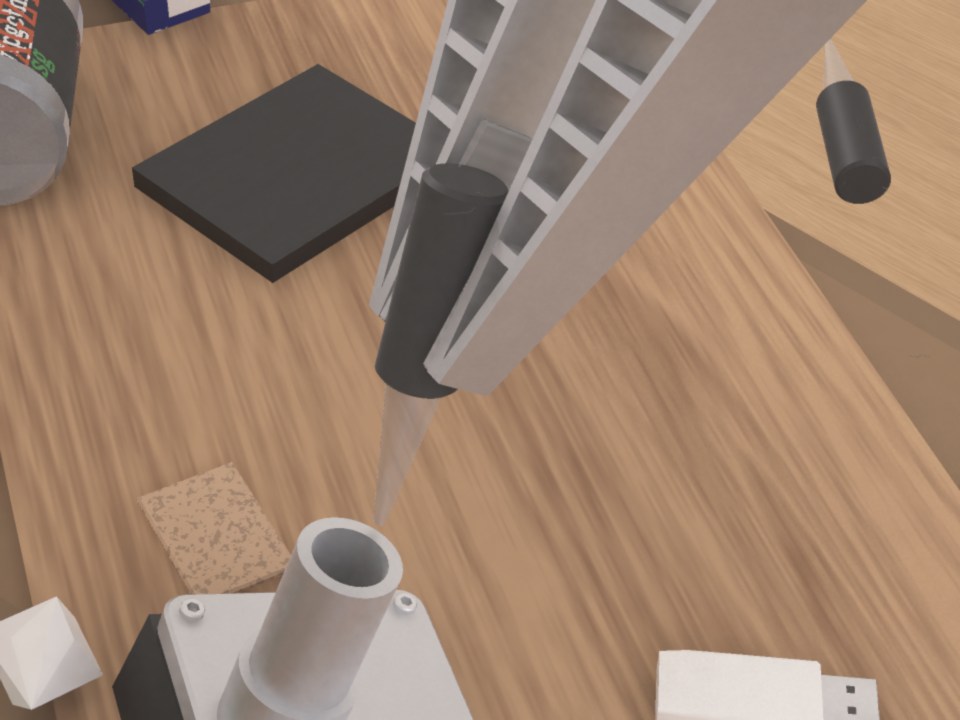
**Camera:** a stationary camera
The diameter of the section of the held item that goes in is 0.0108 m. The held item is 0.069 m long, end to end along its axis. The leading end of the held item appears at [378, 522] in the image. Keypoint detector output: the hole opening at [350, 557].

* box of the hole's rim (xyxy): [311, 528, 388, 587]
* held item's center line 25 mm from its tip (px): [409, 405]
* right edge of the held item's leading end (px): [384, 524]
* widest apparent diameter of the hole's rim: 81 px
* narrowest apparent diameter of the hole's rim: 54 px
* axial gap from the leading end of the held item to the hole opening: 2 mm
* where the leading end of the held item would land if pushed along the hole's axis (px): [375, 530]
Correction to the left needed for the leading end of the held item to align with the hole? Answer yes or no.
yes
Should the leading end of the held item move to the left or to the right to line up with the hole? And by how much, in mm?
2 mm left
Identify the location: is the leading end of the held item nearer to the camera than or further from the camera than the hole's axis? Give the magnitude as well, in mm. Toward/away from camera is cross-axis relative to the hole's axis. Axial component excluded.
10 mm further
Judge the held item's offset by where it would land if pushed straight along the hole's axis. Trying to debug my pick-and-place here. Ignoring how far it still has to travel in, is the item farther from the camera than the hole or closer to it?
Farther
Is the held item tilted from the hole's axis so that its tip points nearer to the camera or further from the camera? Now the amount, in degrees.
9° nearer
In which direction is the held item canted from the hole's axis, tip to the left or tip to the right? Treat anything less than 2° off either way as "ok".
right
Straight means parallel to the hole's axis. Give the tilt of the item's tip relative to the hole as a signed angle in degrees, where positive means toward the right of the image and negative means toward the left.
+8°
